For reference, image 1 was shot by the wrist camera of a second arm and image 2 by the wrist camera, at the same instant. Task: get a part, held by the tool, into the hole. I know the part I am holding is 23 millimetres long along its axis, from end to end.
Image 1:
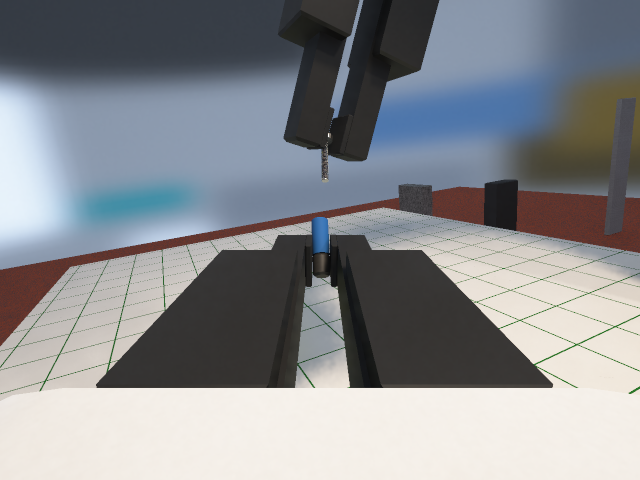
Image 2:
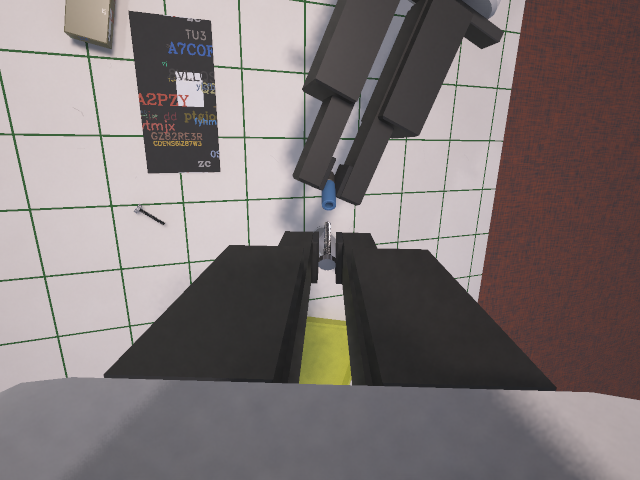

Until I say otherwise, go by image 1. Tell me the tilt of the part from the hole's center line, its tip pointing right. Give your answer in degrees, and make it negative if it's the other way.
-2
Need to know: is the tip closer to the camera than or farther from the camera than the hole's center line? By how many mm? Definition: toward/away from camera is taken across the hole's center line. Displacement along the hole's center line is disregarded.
closer, 3.2 mm
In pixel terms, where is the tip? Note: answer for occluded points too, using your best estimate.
(325, 180)
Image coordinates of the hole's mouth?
(319, 220)
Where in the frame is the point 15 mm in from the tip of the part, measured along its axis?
(324, 151)
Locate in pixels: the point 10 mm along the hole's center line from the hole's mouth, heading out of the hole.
(318, 198)
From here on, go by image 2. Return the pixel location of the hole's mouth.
(329, 205)
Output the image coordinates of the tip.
(327, 223)
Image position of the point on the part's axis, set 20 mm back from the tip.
(327, 259)
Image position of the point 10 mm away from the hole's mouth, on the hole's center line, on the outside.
(329, 220)
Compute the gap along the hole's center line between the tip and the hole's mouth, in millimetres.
16.4 mm
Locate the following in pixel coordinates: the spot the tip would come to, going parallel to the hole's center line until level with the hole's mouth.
(326, 198)
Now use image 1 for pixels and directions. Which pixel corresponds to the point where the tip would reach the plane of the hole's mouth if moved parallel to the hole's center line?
(326, 216)
